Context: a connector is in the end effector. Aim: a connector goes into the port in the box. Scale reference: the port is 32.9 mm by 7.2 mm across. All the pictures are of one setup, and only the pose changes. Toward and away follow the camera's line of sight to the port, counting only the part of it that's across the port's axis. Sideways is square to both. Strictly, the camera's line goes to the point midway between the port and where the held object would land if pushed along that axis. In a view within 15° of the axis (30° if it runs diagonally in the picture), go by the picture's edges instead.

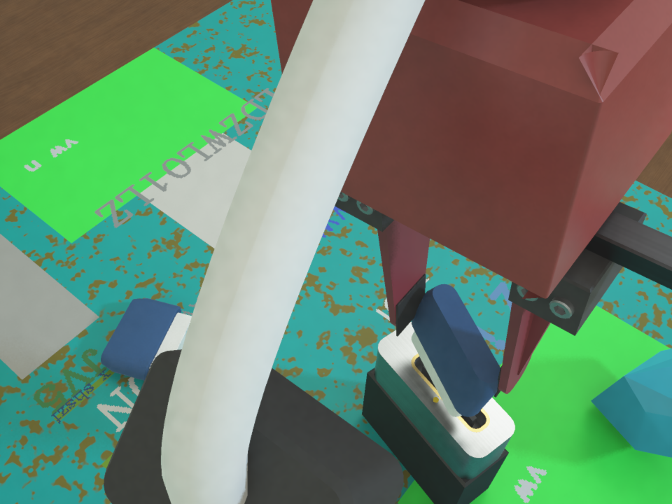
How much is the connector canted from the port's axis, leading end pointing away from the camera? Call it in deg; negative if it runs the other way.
0
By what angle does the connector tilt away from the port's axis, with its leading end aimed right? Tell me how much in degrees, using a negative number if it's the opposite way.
-9
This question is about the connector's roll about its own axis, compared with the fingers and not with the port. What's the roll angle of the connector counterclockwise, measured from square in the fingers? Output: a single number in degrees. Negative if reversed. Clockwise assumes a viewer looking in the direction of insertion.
-27
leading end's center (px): [437, 373]
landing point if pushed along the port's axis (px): [434, 384]
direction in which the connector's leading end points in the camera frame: [-0.16, 0.56, 0.81]

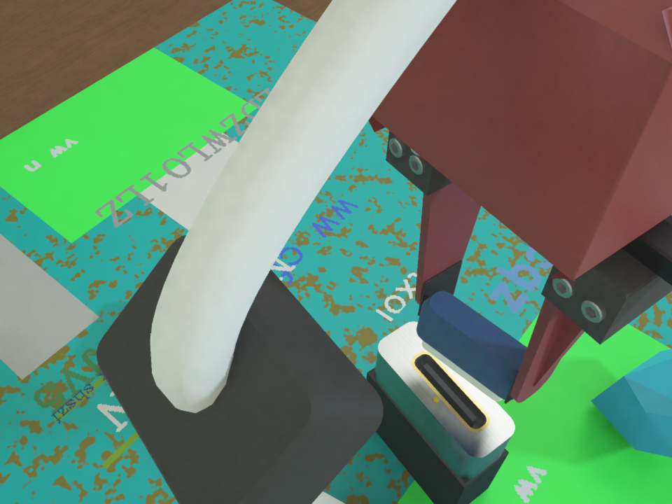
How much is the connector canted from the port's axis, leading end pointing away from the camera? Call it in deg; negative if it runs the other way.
7
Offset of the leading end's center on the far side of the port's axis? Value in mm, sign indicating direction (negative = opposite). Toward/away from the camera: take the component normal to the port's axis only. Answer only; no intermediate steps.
2.9
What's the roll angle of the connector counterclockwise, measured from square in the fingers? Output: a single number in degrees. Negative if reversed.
13
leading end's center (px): [463, 367]
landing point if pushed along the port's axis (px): [456, 385]
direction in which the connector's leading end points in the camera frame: [0.00, 0.51, 0.86]

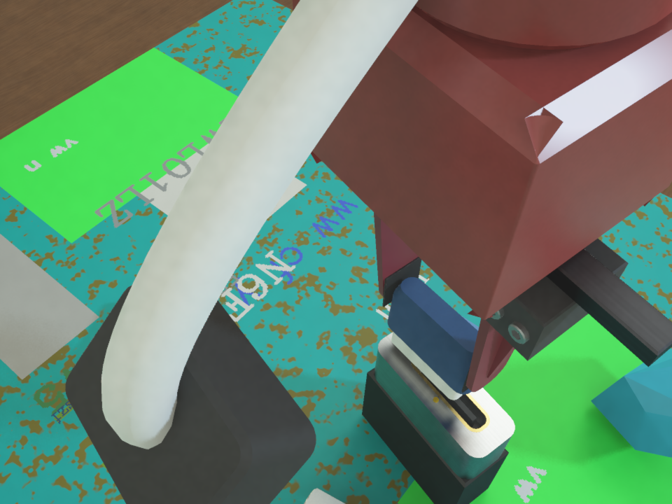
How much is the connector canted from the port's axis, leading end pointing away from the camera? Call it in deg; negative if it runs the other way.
-5
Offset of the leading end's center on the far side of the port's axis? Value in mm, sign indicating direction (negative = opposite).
4.7
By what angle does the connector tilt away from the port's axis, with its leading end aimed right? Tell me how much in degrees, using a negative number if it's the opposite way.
-1
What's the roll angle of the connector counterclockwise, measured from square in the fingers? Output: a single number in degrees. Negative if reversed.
2
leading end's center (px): [426, 365]
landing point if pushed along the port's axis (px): [425, 369]
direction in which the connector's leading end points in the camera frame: [-0.07, 0.67, 0.74]

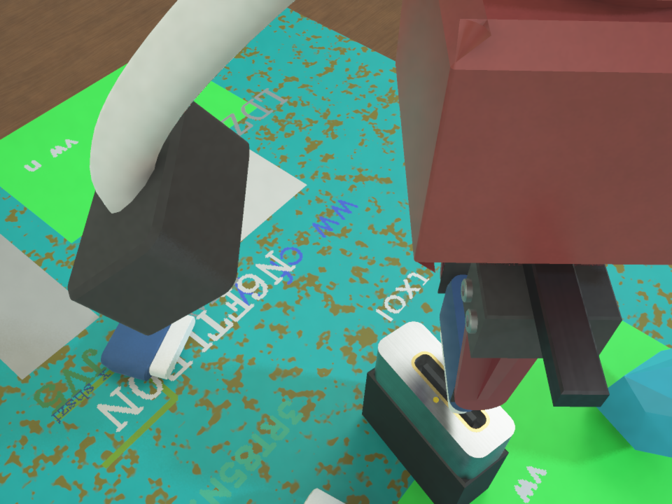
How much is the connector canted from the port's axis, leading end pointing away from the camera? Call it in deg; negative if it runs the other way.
0
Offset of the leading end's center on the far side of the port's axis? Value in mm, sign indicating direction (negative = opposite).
2.3
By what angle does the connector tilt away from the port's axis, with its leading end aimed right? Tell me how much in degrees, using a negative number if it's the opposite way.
0
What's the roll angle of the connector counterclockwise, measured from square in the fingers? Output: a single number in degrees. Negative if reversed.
0
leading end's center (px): [453, 369]
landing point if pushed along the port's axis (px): [449, 383]
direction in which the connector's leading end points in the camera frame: [-0.02, 0.62, 0.79]

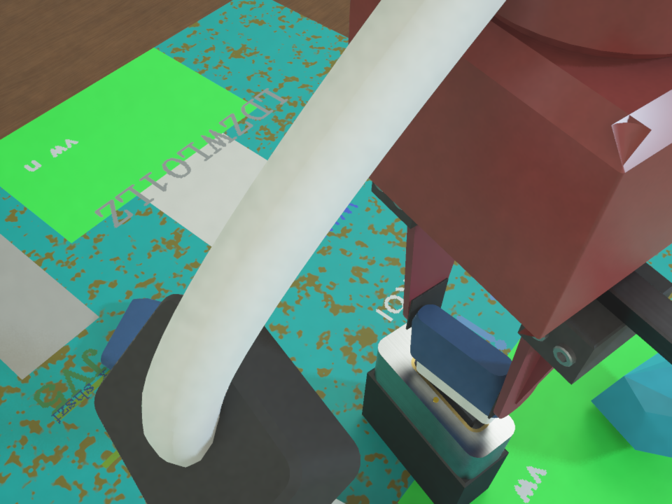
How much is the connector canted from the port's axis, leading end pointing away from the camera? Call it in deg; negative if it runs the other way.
-3
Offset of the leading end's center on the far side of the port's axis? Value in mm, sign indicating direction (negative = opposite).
-1.1
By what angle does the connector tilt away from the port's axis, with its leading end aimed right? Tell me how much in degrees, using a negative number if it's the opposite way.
5
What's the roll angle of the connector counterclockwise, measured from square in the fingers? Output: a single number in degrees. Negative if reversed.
7
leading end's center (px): [455, 391]
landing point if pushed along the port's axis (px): [453, 394]
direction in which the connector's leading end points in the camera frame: [0.04, 0.68, 0.73]

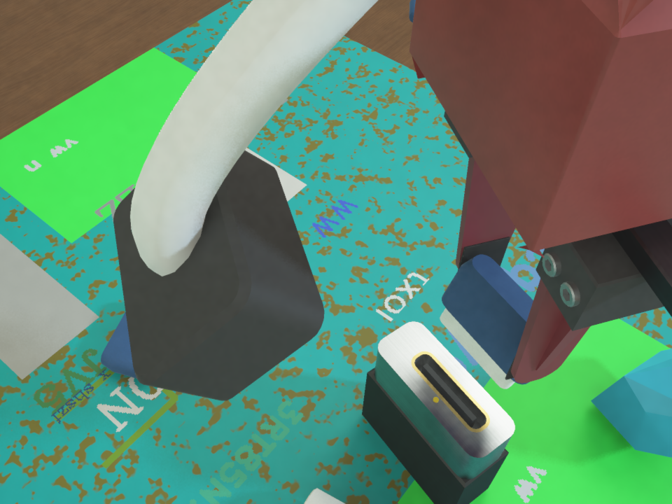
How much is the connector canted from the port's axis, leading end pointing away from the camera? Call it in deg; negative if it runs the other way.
-7
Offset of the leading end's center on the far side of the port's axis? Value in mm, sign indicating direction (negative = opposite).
7.5
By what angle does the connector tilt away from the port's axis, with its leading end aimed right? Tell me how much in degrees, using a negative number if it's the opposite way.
-11
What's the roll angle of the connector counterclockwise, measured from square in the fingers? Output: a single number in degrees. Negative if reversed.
21
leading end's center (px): [475, 349]
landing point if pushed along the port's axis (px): [465, 376]
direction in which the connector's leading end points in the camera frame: [-0.24, 0.62, 0.75]

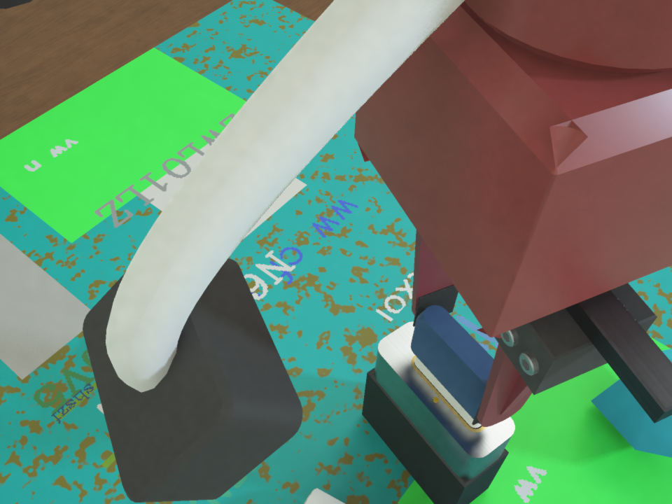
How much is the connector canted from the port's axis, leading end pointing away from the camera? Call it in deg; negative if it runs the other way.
0
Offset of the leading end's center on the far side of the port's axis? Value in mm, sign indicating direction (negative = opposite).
-0.1
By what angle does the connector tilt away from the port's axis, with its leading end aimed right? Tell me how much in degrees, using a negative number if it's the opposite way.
0
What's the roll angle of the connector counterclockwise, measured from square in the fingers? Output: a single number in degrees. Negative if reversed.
12
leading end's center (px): [448, 390]
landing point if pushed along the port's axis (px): [448, 390]
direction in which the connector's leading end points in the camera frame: [-0.02, 0.62, 0.79]

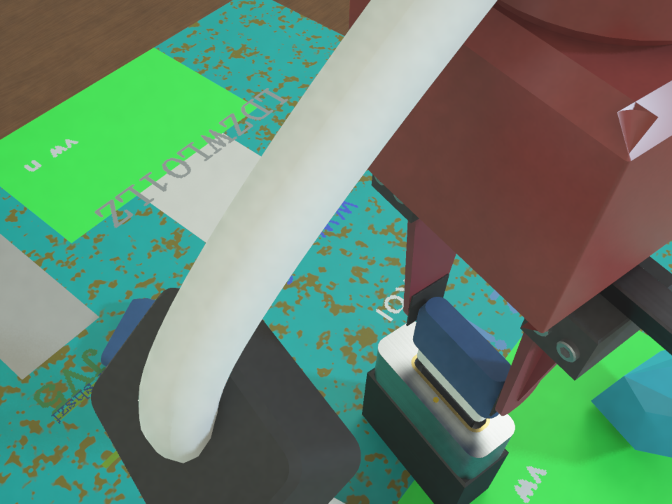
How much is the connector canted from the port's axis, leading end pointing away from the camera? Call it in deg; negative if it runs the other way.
0
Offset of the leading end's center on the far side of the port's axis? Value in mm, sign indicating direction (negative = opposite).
0.0
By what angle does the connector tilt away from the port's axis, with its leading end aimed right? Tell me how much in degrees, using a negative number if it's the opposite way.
0
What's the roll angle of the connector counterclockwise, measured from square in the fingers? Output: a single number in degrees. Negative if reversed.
0
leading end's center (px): [451, 383]
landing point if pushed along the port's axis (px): [449, 390]
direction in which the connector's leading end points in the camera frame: [-0.02, 0.62, 0.79]
